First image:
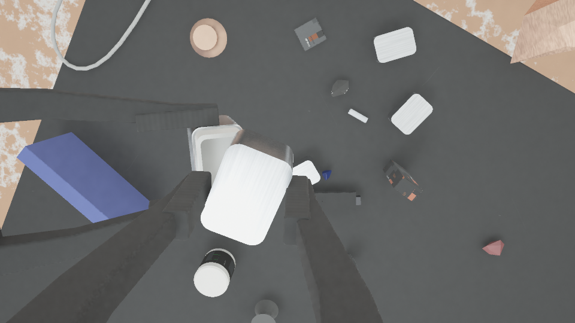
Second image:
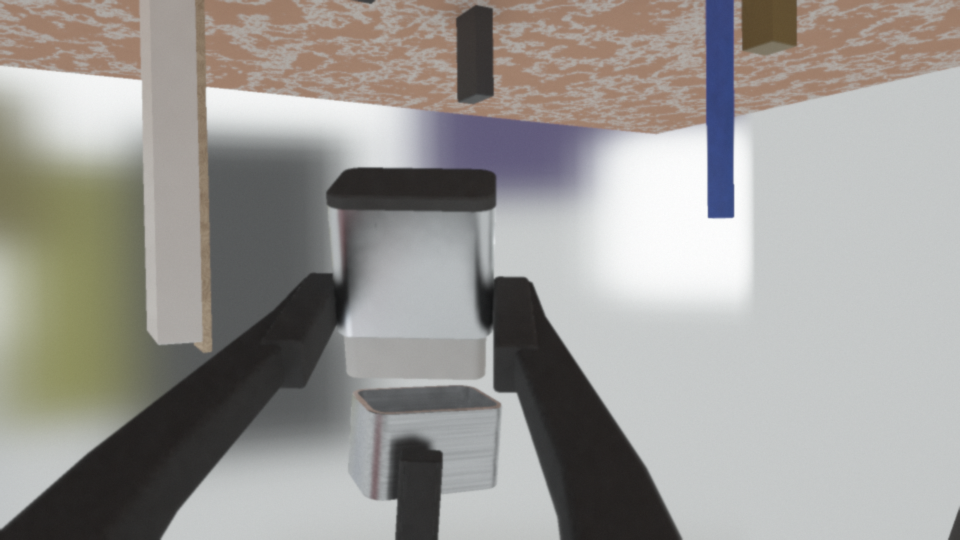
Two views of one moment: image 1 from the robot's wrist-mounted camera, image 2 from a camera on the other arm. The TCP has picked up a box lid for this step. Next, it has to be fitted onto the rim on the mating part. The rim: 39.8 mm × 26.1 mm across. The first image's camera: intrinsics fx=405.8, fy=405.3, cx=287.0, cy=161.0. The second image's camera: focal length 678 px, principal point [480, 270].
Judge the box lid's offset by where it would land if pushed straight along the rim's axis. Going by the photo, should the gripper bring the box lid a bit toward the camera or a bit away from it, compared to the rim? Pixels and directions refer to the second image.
A bit toward the camera, 11 mm.
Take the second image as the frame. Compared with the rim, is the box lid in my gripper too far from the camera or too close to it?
It's too far from the camera.
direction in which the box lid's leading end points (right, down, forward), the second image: [0.06, -1.00, -0.07]
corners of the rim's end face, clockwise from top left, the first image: [196, 135], [245, 131], [249, 199], [203, 205]
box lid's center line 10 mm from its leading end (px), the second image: [425, 428]
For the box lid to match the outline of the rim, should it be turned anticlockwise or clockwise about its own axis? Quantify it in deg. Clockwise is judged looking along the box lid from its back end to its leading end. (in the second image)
25° anticlockwise
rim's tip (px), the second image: [419, 355]
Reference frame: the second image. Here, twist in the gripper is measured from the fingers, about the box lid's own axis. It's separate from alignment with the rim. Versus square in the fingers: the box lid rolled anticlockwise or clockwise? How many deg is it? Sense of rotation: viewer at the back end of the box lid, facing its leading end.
21° clockwise
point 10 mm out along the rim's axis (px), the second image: [420, 384]
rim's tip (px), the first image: [224, 168]
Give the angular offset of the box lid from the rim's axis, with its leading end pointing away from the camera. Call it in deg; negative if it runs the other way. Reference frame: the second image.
18
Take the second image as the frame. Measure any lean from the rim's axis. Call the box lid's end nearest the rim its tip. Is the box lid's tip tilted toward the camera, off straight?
No.
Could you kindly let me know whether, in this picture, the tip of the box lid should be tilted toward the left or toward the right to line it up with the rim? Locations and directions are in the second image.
The tip should be tilted toward the left.
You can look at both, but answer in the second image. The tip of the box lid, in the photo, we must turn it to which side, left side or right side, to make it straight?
left
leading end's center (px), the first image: [251, 175]
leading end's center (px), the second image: [426, 398]
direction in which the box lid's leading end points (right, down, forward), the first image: [0.02, -0.32, 0.95]
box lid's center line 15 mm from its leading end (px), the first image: [248, 187]
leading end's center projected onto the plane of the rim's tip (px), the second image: [425, 338]
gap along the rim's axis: 22 mm
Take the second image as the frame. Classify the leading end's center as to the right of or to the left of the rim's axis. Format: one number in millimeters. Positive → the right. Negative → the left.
2
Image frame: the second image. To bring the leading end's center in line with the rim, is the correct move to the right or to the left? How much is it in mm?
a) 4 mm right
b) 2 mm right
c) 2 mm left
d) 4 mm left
c
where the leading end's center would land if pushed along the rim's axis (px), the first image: [243, 164]
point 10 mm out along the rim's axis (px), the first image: [227, 173]
